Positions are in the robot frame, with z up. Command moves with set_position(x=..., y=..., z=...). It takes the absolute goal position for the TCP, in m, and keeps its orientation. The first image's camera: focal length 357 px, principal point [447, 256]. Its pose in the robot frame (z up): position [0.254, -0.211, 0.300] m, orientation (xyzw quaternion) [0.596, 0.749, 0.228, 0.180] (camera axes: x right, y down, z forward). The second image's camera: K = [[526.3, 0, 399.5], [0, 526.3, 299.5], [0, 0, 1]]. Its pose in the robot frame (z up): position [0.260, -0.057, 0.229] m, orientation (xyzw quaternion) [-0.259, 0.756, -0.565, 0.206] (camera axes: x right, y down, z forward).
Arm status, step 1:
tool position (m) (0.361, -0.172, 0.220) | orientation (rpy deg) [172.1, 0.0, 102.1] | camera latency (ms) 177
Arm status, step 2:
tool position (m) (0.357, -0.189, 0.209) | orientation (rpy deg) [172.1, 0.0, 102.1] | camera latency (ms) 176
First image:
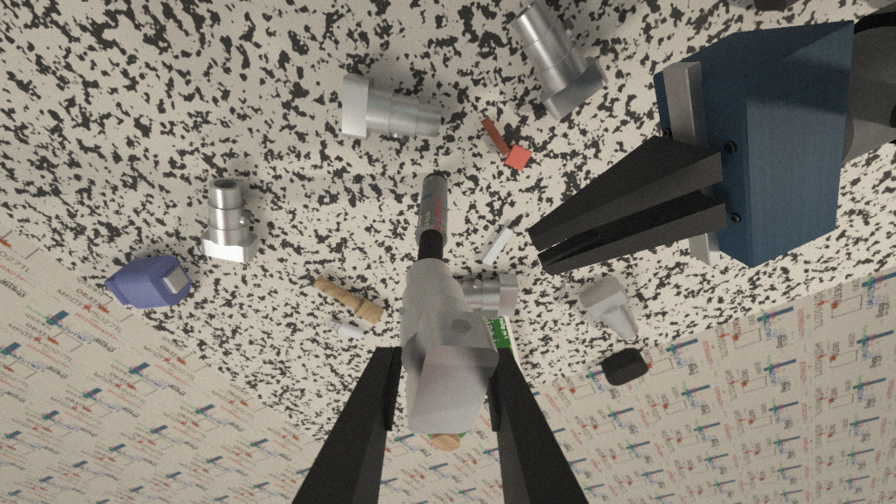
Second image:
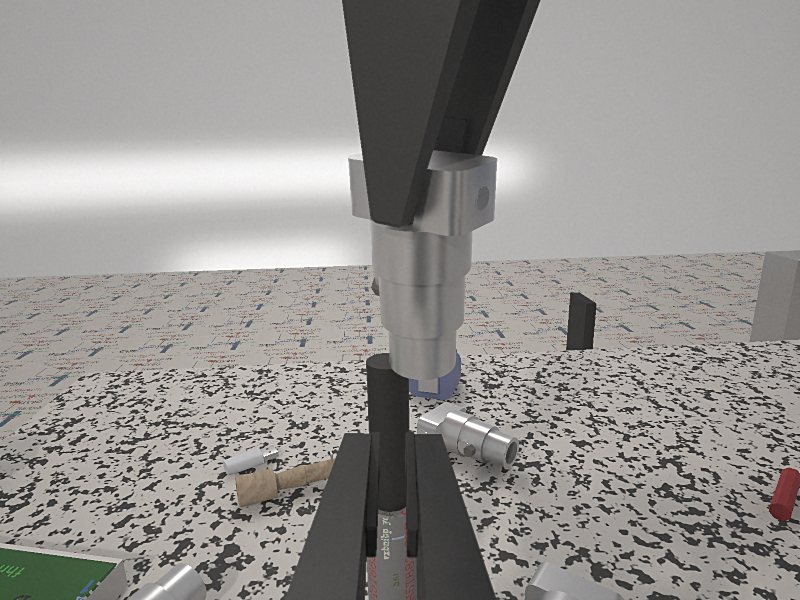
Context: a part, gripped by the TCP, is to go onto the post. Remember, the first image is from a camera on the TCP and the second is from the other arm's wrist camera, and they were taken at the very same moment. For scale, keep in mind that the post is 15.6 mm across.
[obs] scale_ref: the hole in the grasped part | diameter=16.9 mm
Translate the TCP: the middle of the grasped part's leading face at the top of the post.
set_position(x=0.372, y=-0.187, z=0.207)
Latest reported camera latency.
176 ms
